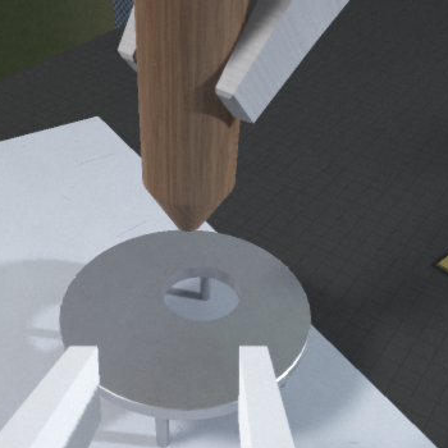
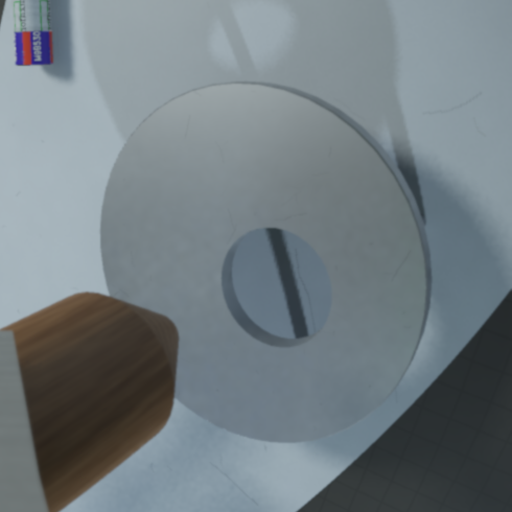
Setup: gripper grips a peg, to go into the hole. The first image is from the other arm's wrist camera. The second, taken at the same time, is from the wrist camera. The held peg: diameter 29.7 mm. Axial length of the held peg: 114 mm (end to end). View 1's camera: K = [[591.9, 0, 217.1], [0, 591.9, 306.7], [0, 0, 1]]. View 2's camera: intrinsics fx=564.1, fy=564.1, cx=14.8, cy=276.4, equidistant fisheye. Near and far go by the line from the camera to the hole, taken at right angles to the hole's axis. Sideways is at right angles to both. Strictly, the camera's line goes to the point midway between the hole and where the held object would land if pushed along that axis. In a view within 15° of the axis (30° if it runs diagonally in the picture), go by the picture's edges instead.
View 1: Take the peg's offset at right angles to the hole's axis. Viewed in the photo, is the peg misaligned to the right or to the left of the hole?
Left
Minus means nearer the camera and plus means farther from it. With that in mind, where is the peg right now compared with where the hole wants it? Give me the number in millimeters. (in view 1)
-5.7 mm
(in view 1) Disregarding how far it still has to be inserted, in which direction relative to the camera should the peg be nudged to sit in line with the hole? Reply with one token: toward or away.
away
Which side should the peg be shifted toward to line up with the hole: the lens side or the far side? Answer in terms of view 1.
the far side
